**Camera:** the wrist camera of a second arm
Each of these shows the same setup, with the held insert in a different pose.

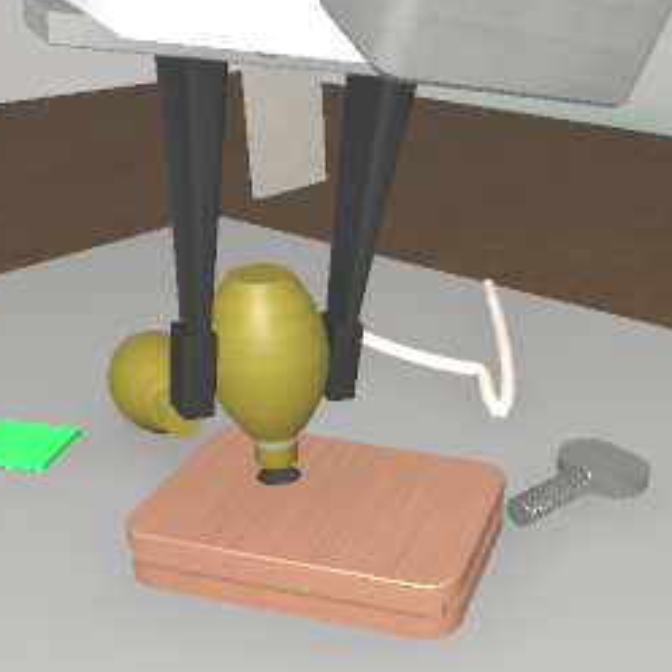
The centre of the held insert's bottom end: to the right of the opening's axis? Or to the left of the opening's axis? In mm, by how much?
0.0 mm

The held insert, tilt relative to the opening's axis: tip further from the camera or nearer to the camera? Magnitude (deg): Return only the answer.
0°

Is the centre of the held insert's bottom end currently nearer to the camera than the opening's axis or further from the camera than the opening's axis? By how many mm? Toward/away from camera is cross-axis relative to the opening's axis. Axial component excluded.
0.0 mm

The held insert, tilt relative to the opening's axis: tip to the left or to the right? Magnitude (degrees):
0°

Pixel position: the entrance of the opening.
(278, 474)

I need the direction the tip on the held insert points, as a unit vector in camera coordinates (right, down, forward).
[-0.03, 0.84, 0.55]

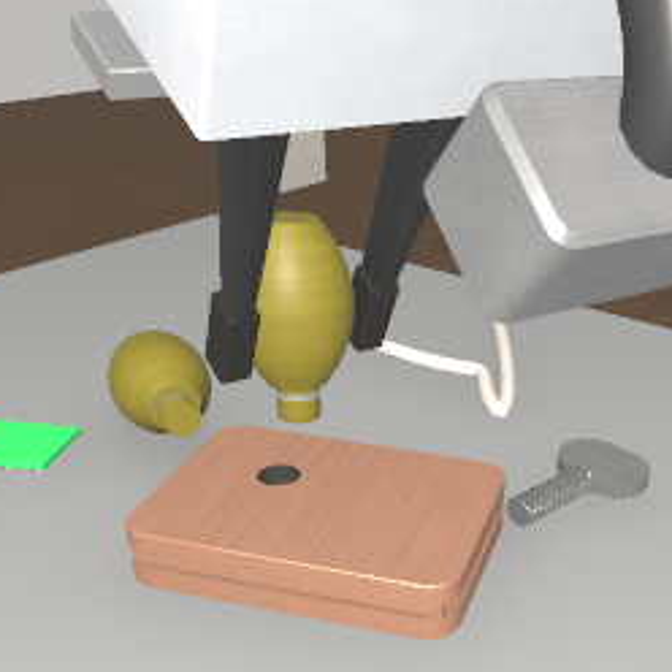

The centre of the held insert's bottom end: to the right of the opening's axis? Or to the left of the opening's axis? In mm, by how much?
Right, 7.4 mm

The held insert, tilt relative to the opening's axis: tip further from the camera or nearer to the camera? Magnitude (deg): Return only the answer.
Nearer, 5°

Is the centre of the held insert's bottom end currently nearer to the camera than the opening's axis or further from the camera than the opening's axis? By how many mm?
Further, 2.7 mm

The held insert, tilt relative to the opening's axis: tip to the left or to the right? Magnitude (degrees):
Left, 1°

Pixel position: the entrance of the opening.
(278, 474)

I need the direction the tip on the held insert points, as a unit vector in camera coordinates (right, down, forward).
[-0.03, 0.88, 0.48]

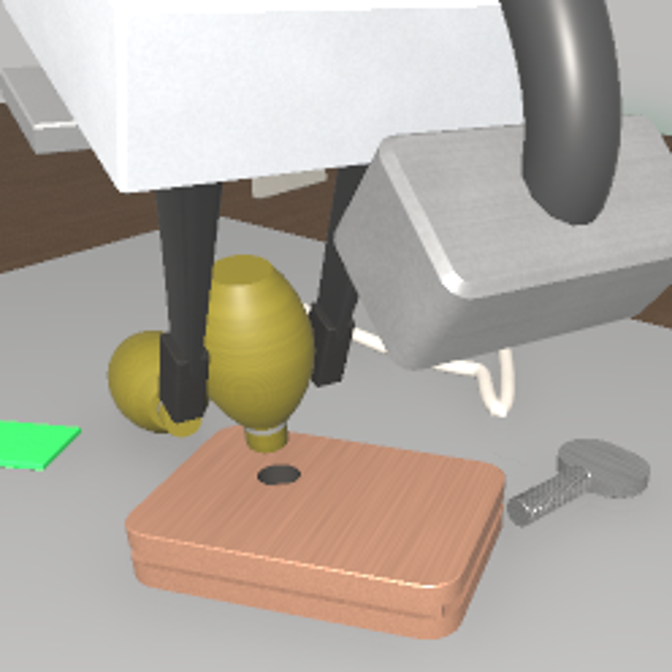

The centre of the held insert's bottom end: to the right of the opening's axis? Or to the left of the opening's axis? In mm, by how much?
Left, 2.3 mm

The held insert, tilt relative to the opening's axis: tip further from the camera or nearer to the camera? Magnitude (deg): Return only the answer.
Further, 10°

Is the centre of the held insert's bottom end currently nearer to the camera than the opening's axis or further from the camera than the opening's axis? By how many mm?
Further, 6.9 mm

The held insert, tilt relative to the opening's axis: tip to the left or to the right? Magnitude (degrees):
Right, 3°

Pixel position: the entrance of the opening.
(278, 474)

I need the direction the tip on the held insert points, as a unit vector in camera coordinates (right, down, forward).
[-0.03, 0.73, 0.68]

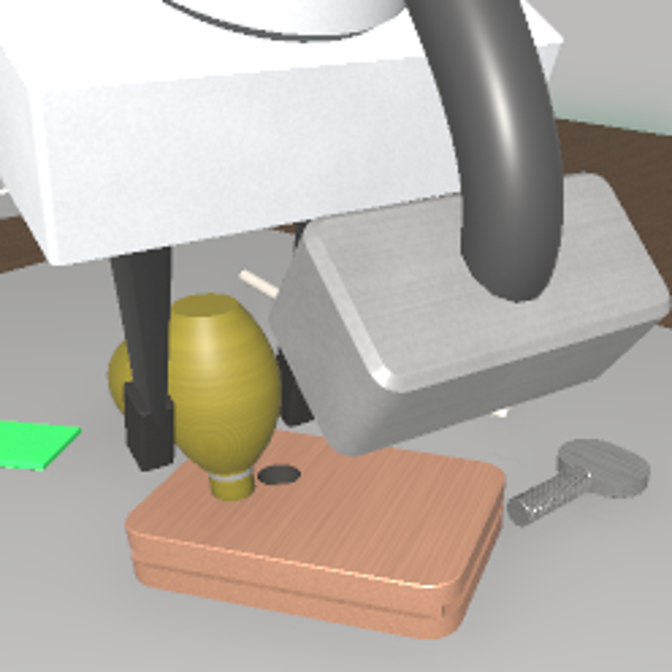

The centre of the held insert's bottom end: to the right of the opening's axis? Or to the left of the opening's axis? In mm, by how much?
Left, 13.3 mm

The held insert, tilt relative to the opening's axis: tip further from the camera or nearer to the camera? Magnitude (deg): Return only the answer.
Further, 1°

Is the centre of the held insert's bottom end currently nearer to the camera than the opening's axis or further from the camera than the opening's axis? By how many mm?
Nearer, 7.3 mm

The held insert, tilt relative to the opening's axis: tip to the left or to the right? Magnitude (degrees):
Right, 2°

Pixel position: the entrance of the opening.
(278, 474)

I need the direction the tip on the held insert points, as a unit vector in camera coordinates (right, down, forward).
[-0.01, 0.83, 0.56]

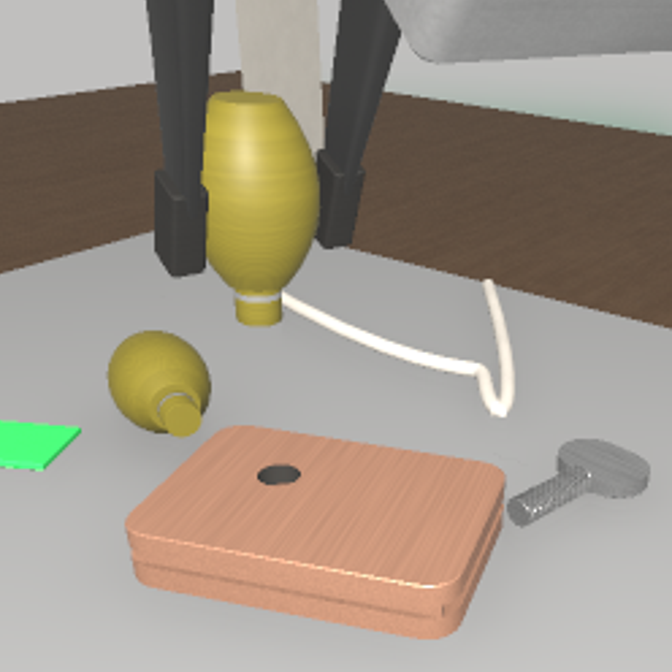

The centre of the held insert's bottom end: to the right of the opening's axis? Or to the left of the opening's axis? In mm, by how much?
Left, 1.4 mm

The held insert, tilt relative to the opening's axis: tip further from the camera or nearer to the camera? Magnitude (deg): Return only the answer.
Further, 1°

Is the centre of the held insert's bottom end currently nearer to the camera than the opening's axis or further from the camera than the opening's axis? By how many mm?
Further, 3.2 mm

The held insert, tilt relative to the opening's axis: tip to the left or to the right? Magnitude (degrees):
Left, 2°

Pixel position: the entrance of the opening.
(278, 474)

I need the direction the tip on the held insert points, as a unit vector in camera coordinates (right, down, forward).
[-0.08, 0.83, 0.55]

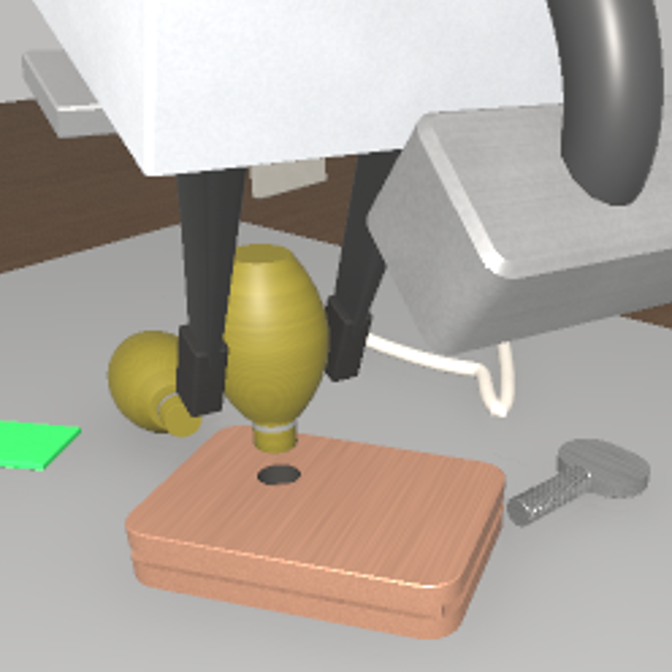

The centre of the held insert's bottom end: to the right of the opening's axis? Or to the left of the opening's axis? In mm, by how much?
0.0 mm

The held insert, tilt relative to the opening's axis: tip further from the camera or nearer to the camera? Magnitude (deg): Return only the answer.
0°

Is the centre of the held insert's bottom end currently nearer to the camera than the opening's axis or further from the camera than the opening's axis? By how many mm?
0.0 mm

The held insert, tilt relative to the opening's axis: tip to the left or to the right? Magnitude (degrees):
0°

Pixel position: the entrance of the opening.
(278, 474)

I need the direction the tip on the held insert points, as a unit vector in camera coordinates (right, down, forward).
[-0.04, 0.84, 0.55]
